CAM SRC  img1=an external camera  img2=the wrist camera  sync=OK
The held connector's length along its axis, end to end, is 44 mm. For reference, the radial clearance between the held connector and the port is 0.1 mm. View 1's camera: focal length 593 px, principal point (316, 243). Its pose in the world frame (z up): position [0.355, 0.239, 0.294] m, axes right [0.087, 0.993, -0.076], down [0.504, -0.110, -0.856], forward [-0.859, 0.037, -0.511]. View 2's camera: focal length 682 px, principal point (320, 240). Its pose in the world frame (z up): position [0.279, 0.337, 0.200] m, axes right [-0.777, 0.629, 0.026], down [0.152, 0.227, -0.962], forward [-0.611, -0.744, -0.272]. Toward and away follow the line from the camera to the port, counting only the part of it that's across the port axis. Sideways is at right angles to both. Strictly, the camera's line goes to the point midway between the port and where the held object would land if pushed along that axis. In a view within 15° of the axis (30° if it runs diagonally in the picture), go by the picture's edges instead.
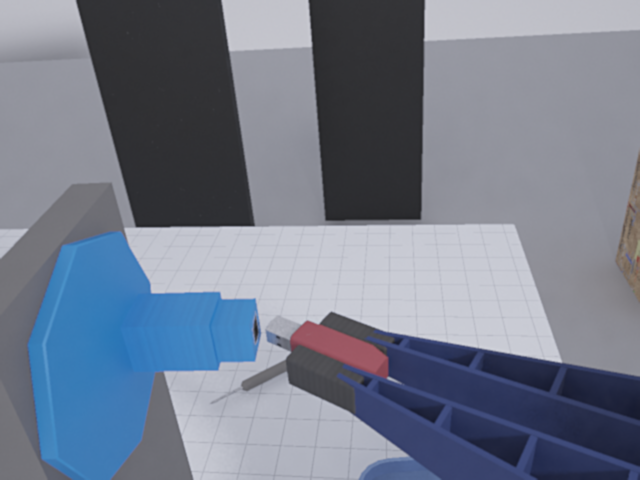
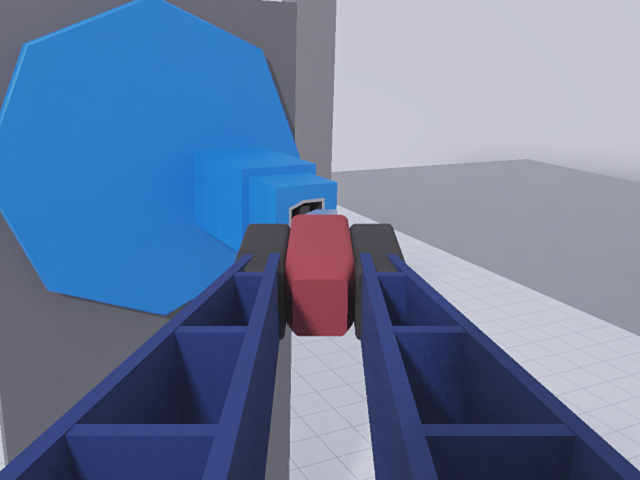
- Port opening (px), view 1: (255, 329)
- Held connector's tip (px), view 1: (271, 329)
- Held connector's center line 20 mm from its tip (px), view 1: (319, 349)
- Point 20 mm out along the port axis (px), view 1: (312, 328)
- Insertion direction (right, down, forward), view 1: [-1.00, 0.03, 0.09]
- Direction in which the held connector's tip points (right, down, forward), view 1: [-0.83, -0.26, 0.50]
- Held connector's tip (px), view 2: (319, 227)
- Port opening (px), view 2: (306, 221)
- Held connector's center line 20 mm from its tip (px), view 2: (319, 257)
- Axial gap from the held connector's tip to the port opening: 5.8 mm
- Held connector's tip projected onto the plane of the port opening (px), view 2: (306, 221)
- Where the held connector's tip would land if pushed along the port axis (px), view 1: (255, 329)
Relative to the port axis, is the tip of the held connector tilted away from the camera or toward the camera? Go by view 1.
Away
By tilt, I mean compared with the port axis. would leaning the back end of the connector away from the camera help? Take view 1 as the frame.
yes
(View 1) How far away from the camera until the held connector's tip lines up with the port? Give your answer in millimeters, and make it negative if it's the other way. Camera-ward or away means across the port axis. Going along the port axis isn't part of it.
-0.1
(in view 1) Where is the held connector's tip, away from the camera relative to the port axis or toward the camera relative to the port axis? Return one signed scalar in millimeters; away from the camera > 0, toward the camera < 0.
0.1
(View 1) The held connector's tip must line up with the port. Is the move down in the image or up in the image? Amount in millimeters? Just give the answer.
0.0 mm
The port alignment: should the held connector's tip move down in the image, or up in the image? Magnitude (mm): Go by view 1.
0.0 mm
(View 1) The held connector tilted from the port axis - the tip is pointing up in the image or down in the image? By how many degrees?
20° up
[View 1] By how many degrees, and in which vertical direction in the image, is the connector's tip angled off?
20° up
